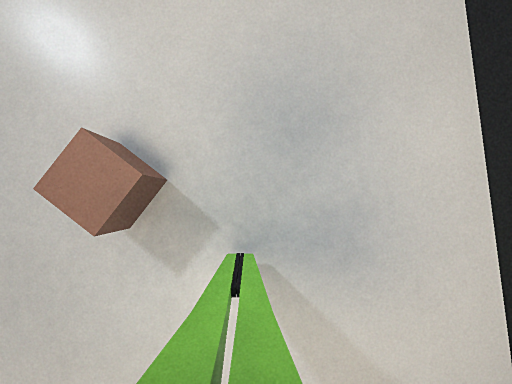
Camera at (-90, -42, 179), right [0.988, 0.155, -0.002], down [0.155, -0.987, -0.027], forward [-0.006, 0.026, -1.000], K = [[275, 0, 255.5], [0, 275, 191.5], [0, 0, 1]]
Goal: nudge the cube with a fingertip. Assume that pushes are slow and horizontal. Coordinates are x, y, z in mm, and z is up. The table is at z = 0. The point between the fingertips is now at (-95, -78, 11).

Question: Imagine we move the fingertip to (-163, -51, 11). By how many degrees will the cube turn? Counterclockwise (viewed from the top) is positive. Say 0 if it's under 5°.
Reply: 0

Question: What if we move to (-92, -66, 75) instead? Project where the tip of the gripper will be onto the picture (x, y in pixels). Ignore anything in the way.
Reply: (242, 262)

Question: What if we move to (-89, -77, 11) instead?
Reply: (250, 256)
